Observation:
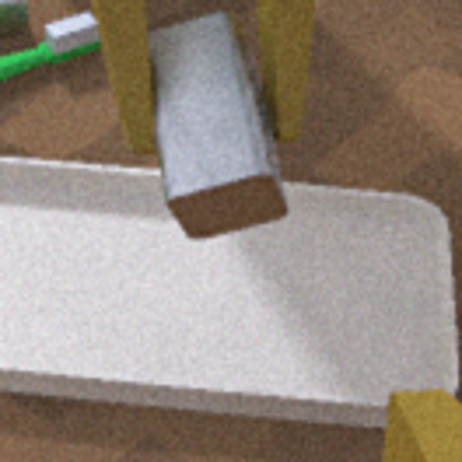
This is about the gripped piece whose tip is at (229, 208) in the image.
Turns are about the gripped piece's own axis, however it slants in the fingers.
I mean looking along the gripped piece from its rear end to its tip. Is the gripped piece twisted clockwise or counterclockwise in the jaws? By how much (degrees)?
21° clockwise
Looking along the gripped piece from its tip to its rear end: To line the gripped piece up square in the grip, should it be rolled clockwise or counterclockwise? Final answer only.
clockwise
